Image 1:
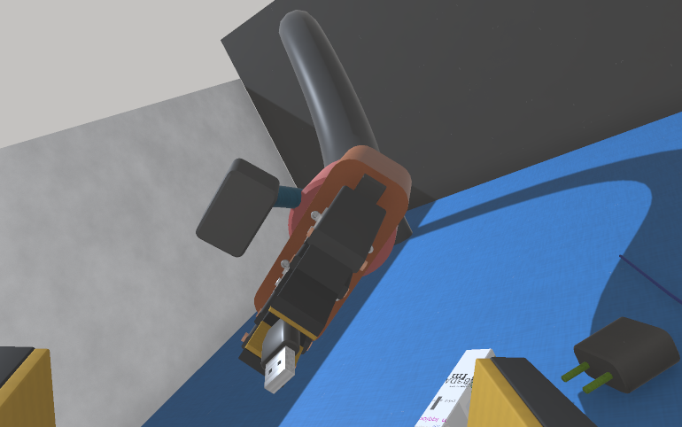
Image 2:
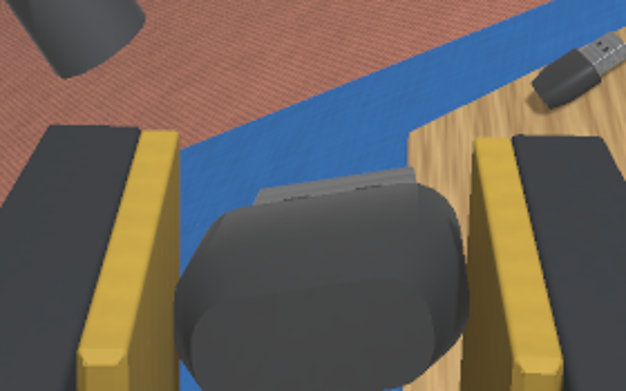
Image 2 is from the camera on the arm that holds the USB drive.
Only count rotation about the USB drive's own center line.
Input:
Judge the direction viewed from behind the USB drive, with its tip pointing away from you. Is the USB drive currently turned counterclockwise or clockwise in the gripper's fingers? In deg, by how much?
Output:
counterclockwise, 10°
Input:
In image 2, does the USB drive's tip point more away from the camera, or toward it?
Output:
away
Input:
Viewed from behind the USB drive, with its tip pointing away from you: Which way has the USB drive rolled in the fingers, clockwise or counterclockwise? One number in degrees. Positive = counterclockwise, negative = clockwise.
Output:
10
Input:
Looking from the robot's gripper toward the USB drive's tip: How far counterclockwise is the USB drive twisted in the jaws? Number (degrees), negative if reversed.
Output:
10
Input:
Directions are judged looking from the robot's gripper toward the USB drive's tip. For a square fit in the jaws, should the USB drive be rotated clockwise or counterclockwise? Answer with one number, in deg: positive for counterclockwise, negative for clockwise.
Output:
-10
